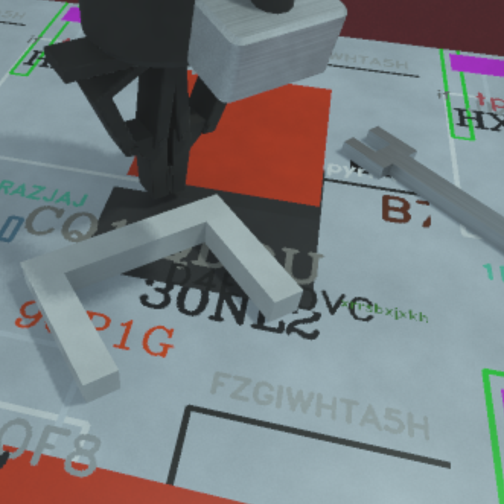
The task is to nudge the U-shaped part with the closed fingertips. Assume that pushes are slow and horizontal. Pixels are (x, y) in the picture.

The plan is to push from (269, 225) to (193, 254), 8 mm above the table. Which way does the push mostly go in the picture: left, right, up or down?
left

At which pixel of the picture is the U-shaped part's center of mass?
(149, 272)

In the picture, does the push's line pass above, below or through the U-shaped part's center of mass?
Through it

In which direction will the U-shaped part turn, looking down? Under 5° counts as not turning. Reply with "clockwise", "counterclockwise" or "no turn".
no turn
